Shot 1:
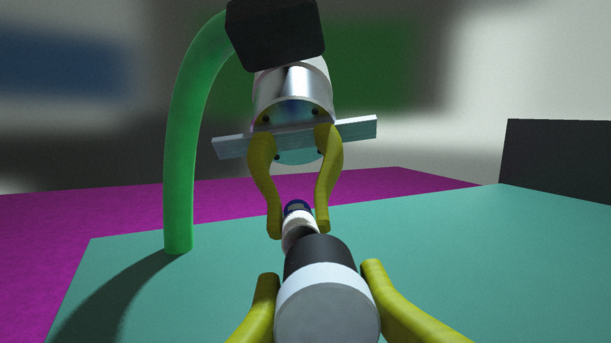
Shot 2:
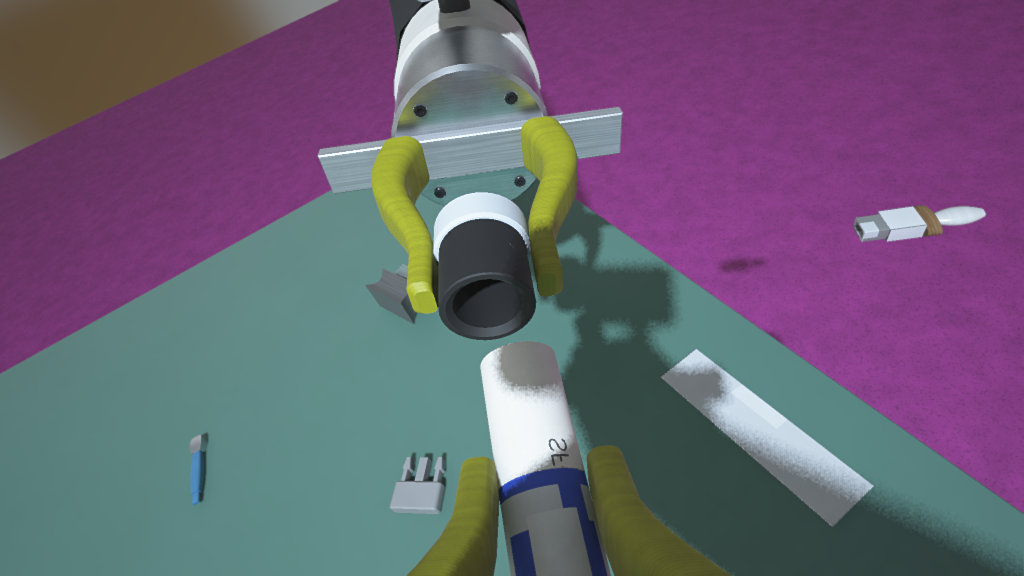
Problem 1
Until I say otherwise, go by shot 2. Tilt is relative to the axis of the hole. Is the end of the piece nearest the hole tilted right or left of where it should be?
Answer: left
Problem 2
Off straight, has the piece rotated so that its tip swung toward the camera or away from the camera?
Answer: Toward the camera
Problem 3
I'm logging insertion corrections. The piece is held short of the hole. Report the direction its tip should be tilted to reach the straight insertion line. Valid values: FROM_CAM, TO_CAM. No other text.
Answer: FROM_CAM
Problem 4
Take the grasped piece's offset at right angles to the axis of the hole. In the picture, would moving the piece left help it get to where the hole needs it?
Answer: Yes
